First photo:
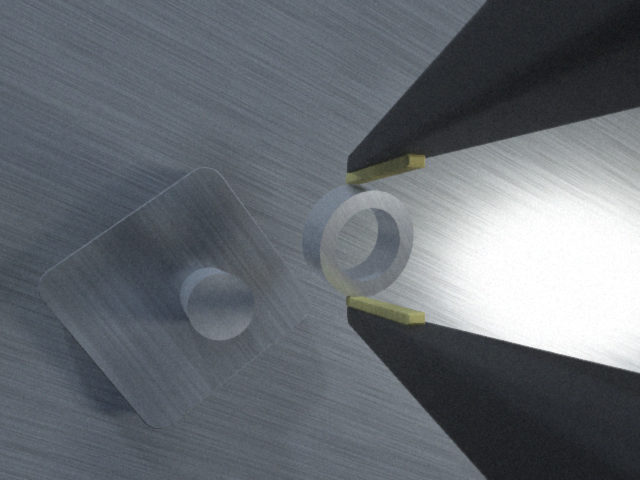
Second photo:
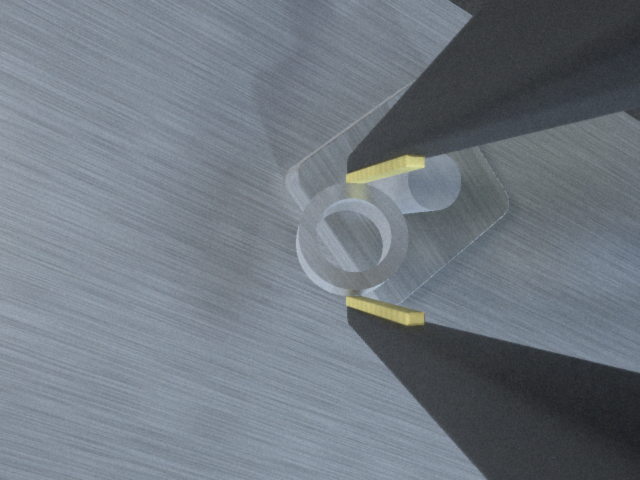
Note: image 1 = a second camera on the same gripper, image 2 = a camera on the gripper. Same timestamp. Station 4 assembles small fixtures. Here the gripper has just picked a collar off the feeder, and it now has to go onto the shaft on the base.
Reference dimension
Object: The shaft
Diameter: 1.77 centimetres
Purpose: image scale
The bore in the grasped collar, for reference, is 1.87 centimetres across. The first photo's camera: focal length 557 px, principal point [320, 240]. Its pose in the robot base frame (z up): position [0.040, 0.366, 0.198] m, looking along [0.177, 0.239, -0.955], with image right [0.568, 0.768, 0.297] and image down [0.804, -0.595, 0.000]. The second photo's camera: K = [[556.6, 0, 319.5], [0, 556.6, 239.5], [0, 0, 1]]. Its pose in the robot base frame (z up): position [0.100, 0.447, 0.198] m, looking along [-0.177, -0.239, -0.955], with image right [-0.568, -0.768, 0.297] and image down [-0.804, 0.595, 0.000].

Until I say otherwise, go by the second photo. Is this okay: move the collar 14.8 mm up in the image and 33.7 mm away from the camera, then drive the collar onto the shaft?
Not yet. Tilt the collar's rear end 15.6 degrees down in the image and 9.4 degrees away from the camera, pivoting on its leading end. Then make that move, and push it straight on.
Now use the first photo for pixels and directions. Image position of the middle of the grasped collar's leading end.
[348, 235]
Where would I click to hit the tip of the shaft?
[221, 306]
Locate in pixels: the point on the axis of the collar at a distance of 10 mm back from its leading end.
[368, 245]
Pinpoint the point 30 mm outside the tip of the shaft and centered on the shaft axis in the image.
[239, 323]
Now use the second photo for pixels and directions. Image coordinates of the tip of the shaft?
[435, 180]
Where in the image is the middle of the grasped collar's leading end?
[347, 244]
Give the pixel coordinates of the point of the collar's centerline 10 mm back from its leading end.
[353, 234]
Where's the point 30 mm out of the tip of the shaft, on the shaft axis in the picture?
[495, 168]
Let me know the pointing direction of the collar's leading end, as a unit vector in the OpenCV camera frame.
[-0.10, 0.25, 0.96]
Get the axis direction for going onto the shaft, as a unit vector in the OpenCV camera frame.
[-0.30, 0.00, 0.95]
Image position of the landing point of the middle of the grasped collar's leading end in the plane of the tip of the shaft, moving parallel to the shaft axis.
[334, 244]
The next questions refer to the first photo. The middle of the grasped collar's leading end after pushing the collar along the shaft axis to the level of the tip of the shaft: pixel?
[334, 235]
